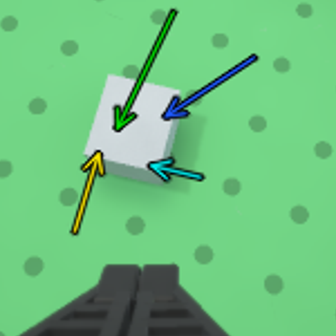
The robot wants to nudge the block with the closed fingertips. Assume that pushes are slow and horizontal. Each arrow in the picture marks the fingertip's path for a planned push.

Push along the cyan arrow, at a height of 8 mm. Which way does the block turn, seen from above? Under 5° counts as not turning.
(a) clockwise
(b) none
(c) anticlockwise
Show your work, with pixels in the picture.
The push goes from (200, 177) to (151, 165).
In the picture, it goes mostly left.
The center of mass is at (135, 131). Projected to the push's height, it's at (137, 135).
The push's line passes below the center of mass.
Pushing left, below the center of mass, turns it clockwise.
Answer: a
